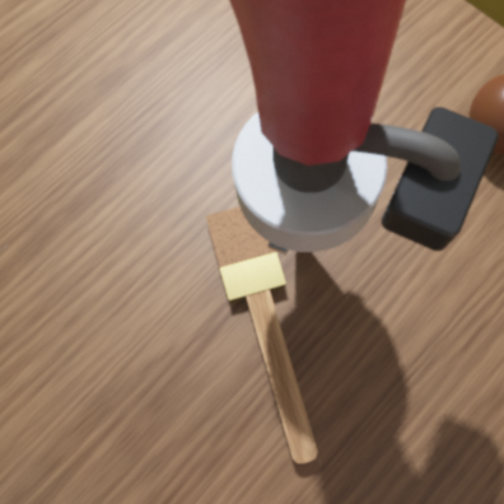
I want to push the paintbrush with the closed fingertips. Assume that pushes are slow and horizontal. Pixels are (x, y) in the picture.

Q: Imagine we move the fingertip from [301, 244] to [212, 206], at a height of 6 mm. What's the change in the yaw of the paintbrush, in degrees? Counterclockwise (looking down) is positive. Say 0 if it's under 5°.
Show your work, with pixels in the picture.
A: In the picture, it goes mostly left.
The center of mass is at [260, 303].
The push's line passes above the center of mass.
Pushing left, above the center of mass, turns it counterclockwise.
Answer: 17
